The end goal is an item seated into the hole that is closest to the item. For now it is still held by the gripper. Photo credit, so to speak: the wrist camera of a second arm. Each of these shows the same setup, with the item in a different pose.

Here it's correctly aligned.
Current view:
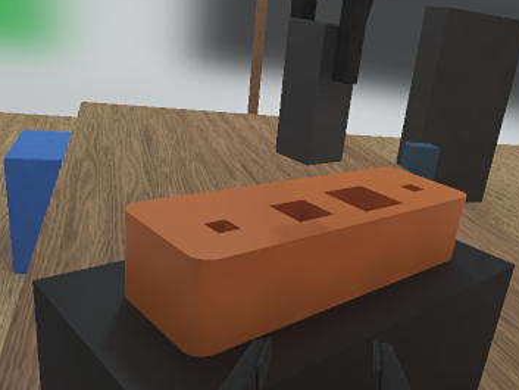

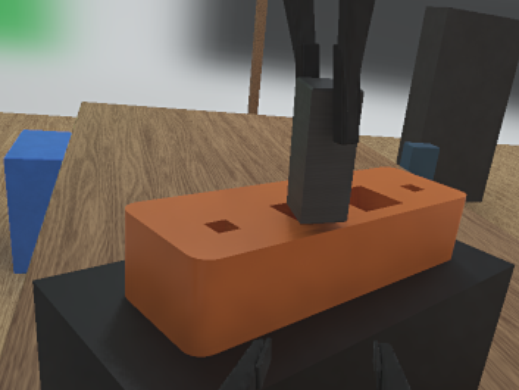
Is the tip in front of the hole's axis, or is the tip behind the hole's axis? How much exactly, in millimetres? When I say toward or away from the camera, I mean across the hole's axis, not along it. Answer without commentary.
In front, 12.4 mm
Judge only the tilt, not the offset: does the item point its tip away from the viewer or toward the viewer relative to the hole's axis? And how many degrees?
Away, 5°
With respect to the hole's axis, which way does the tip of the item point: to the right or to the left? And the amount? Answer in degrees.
Right, 2°
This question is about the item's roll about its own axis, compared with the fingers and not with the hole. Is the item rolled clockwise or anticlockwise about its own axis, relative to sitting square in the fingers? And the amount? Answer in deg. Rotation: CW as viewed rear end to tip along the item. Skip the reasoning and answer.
Clockwise, 9°
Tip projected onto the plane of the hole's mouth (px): (314, 221)

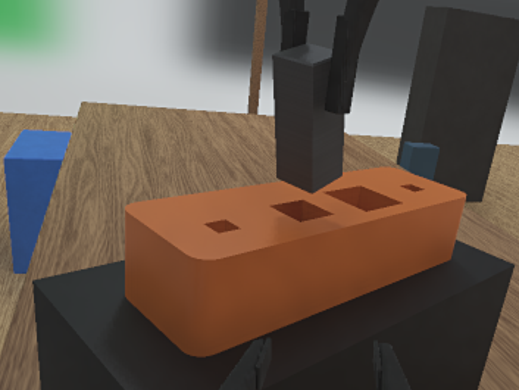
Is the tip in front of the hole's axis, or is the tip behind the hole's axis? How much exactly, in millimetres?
Behind, 1.6 mm
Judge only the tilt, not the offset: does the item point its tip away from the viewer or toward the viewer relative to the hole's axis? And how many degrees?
Away, 13°
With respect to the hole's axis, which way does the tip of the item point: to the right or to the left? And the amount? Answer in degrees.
Right, 6°
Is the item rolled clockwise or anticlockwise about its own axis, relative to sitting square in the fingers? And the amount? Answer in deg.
Anticlockwise, 6°
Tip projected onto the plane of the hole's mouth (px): (305, 209)

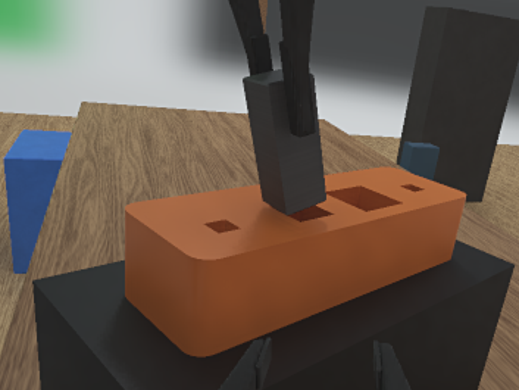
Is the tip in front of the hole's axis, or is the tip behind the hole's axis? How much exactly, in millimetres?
In front, 3.8 mm
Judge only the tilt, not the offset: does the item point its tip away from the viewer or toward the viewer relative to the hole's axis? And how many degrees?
Away, 7°
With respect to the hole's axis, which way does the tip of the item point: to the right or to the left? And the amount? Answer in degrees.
Right, 13°
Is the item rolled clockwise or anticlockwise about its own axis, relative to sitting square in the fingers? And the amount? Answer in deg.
Anticlockwise, 1°
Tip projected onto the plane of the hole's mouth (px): (293, 211)

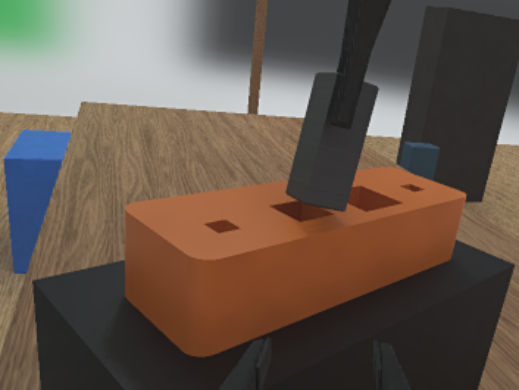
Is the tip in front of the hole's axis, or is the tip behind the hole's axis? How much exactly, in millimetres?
In front, 3.3 mm
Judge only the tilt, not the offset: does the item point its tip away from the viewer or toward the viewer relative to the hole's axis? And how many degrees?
Toward, 12°
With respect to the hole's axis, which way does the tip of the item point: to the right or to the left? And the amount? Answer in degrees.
Left, 7°
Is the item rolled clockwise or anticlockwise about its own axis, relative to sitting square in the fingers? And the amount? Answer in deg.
Anticlockwise, 21°
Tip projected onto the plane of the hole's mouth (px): (313, 214)

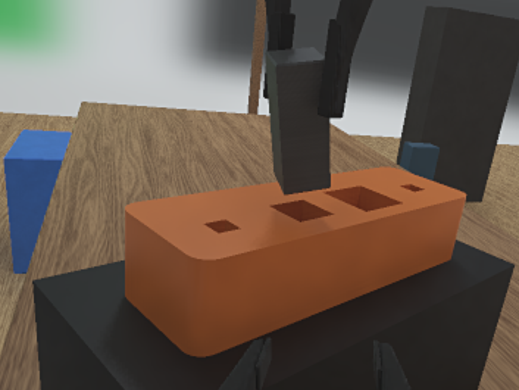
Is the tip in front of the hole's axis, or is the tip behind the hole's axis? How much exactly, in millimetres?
Behind, 0.7 mm
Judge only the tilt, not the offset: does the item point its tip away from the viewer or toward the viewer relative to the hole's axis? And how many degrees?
Away, 12°
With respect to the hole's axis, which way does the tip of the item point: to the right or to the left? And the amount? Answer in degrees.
Right, 8°
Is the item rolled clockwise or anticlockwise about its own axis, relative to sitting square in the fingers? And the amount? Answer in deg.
Clockwise, 28°
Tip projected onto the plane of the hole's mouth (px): (298, 209)

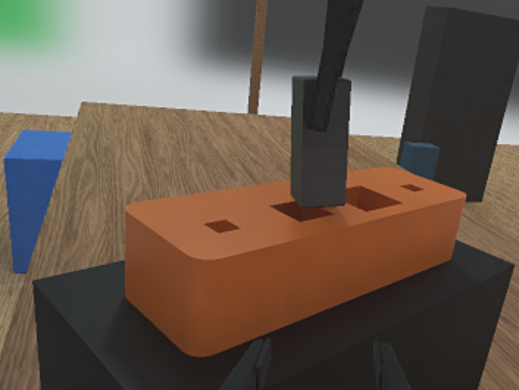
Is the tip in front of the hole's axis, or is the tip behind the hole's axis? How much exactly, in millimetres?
Behind, 7.6 mm
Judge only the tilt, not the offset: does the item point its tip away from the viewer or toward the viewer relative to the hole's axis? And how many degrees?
Toward, 2°
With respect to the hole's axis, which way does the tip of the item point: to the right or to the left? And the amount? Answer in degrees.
Right, 6°
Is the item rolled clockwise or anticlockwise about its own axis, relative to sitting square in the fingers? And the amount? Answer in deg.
Anticlockwise, 21°
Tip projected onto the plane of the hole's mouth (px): (316, 206)
